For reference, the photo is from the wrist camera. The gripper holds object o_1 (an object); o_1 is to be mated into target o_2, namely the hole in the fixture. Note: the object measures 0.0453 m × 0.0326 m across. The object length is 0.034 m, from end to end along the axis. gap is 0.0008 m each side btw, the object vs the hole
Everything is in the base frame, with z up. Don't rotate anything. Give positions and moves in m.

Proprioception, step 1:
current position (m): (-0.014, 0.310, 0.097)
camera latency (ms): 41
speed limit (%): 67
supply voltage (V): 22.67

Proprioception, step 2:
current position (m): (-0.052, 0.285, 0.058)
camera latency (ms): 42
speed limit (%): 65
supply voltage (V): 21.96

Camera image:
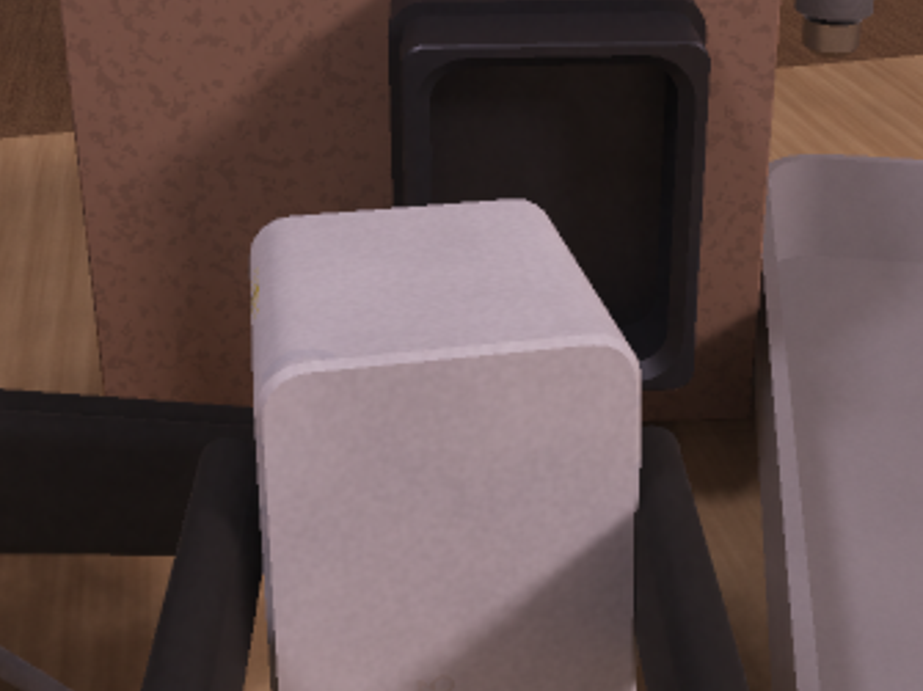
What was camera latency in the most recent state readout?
42 ms
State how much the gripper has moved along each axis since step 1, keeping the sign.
(-0.038, -0.025, -0.039)
